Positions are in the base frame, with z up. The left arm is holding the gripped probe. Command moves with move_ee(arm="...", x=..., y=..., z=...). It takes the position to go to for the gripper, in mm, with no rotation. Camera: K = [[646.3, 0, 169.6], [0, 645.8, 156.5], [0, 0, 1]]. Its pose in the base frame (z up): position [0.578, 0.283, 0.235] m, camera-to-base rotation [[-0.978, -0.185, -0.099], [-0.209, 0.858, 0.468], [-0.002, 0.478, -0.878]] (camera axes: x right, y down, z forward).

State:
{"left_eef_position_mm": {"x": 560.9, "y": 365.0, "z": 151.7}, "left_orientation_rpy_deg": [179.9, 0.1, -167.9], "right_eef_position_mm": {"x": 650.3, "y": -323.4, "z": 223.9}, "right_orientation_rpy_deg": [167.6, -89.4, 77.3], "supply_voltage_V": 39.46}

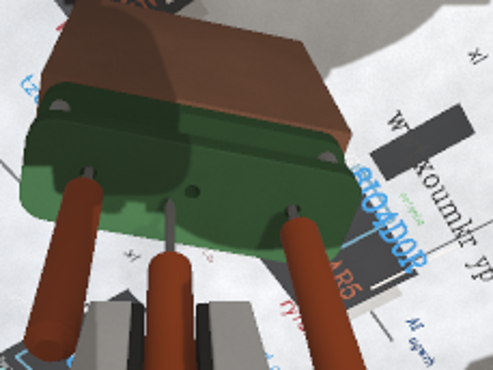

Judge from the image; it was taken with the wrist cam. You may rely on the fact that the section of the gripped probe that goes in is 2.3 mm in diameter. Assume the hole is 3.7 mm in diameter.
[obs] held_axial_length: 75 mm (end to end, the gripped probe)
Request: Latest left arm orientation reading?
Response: [179.9, 0.1, -167.9]
